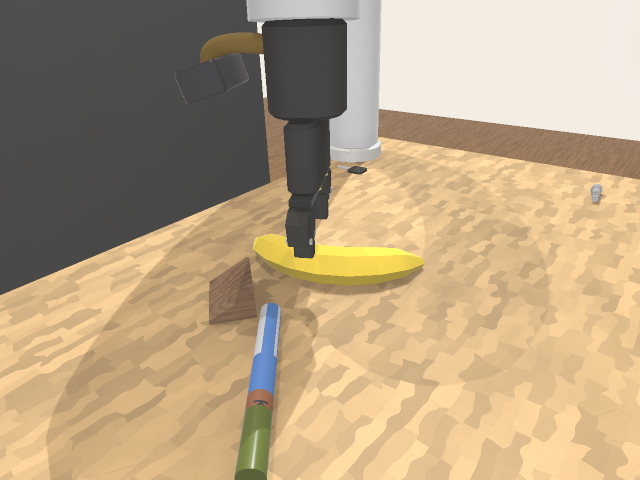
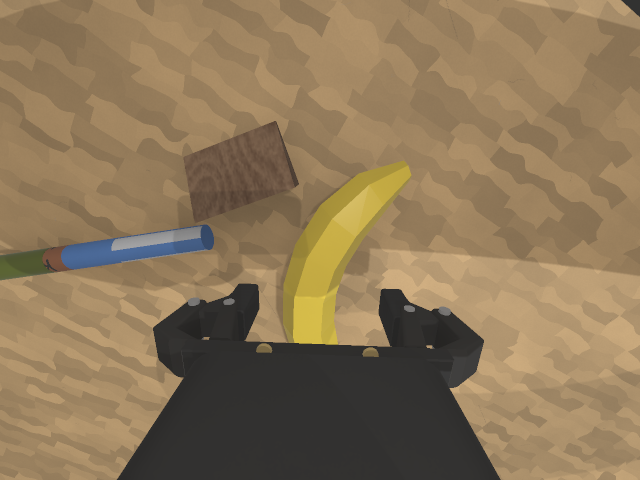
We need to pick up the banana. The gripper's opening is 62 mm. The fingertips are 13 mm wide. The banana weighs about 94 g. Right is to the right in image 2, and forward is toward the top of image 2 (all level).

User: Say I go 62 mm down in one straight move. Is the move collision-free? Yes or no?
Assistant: No
